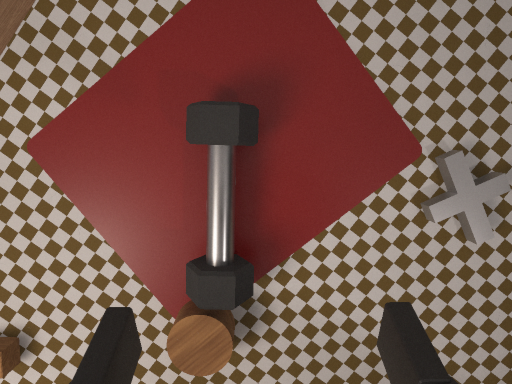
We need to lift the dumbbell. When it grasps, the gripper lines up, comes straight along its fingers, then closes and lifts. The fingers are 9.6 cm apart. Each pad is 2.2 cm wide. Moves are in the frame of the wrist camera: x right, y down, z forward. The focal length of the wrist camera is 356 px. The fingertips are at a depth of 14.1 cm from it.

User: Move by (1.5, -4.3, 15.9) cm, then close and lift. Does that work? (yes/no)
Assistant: no
